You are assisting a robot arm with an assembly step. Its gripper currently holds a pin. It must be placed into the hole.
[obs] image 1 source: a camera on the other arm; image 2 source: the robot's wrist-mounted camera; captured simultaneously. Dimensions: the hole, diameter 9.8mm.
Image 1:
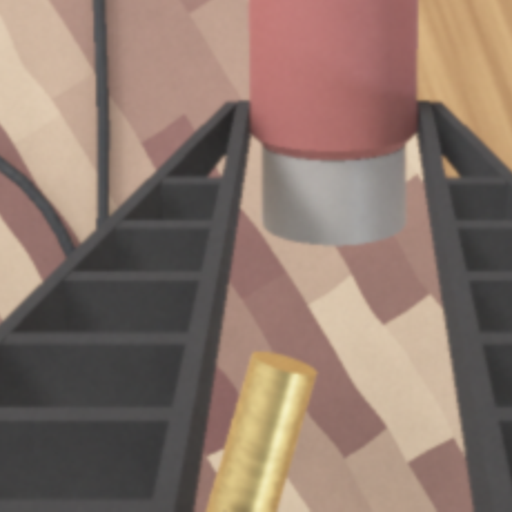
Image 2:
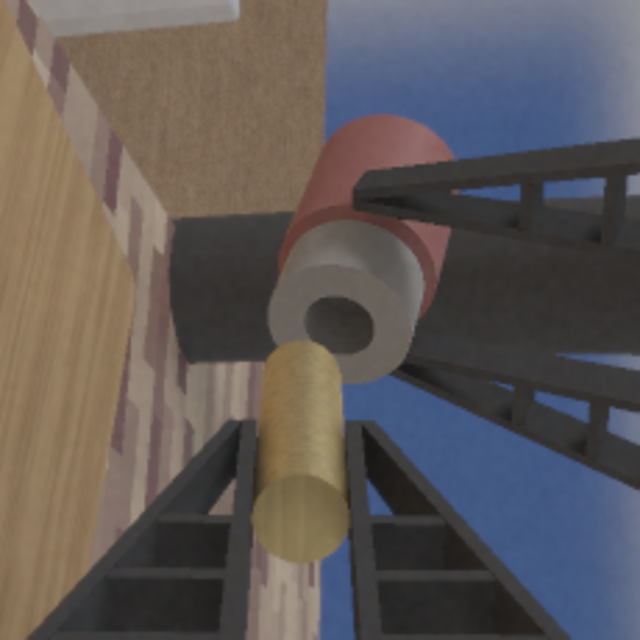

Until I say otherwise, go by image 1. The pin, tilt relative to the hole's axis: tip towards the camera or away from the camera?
Away

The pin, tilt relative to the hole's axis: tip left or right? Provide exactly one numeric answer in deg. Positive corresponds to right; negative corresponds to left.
17

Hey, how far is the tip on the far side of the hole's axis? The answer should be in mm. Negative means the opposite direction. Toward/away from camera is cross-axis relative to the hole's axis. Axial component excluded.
0
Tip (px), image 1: [284, 363]
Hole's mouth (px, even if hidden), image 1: [334, 220]
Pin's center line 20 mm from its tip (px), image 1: [243, 505]
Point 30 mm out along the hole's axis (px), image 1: [335, 426]
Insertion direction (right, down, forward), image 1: [0.00, -0.99, -0.12]
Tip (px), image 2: [301, 377]
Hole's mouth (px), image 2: [339, 325]
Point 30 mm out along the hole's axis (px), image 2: [290, 471]
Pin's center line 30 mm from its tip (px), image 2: [301, 483]
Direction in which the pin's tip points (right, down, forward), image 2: [0.02, -0.28, 0.96]
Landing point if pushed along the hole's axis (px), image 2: [334, 282]
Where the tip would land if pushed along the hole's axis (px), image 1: [283, 220]

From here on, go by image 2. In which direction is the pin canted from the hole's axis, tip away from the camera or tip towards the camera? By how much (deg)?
Away, 20°

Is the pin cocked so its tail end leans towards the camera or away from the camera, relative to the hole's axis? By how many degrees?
Towards, 20°

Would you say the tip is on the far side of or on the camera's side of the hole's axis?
Camera's side

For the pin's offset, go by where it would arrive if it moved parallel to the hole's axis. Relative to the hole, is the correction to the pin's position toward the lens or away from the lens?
Away from the lens
